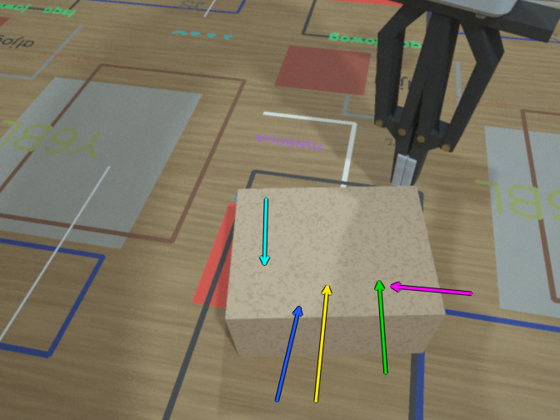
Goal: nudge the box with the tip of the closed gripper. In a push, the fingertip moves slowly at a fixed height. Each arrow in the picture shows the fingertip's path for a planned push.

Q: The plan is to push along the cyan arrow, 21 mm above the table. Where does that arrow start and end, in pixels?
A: From [266, 198] to [264, 263]

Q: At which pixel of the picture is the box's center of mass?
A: [329, 270]

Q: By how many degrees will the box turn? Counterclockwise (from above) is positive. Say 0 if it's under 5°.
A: 29
